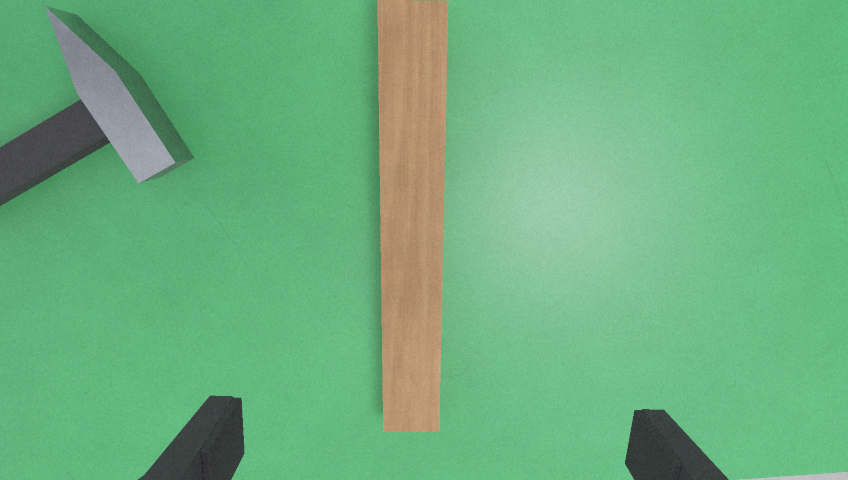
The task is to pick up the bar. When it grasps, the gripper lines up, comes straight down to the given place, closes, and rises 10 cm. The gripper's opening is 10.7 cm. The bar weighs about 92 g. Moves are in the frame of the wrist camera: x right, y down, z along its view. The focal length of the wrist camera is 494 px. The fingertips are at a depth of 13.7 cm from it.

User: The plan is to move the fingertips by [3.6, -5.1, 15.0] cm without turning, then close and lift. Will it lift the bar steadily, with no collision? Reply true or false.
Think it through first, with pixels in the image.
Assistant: Open fingertips: [401, 240] and [584, 247]
Their height above the table: 1.3 cm
Way in: a finger hits the bar at [397, 255].
Answer: false

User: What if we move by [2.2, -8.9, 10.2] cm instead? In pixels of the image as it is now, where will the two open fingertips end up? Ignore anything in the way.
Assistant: [367, 161] and [588, 171]

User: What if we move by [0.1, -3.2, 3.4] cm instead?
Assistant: [283, 293] and [591, 305]

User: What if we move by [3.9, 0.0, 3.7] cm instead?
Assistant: [393, 385] and [694, 395]

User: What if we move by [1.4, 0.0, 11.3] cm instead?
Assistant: [353, 340] and [564, 348]
